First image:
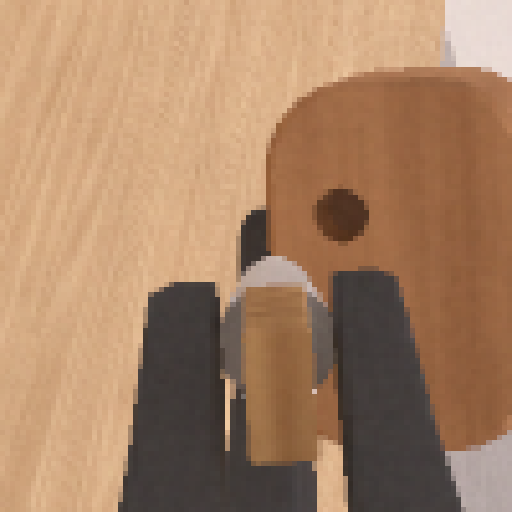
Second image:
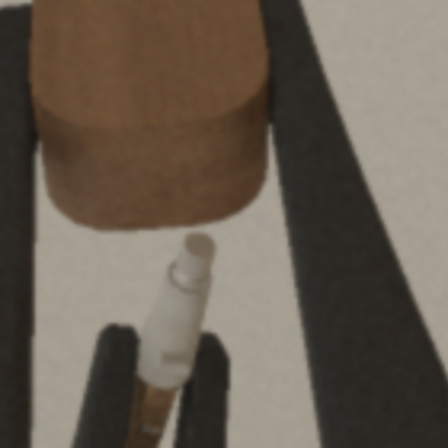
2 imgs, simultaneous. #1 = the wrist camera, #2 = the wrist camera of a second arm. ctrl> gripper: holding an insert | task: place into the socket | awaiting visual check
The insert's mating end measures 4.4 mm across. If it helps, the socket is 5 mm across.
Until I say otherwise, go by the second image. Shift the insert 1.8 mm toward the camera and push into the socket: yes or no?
No. That move goes the wrong way. Swing the insert's tail end 14.7 deg right and 2.2 deg away from the camera, pivoting on its leading end. Move the insert 1.8 mm away from the camera. Then guide it straight in.

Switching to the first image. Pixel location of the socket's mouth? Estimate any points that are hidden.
(341, 215)

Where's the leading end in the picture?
(273, 283)

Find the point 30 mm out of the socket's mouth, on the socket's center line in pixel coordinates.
(257, 267)

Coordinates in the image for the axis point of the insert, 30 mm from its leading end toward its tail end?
(278, 365)

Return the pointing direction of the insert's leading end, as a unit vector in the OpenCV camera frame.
[-0.05, -0.06, 1.00]

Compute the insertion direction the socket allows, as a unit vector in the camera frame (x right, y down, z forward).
[0.21, -0.05, 0.98]

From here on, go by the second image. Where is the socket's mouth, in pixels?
(193, 81)

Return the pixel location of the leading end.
(200, 244)

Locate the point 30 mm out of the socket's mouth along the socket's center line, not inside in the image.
(201, 251)

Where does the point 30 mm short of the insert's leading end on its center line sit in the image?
(151, 394)

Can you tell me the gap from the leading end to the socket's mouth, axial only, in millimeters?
26.4 mm

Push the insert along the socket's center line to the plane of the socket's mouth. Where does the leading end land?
(193, 92)

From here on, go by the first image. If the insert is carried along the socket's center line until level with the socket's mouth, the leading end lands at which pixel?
(345, 235)

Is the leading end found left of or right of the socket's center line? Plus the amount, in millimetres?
Right, 0.4 mm
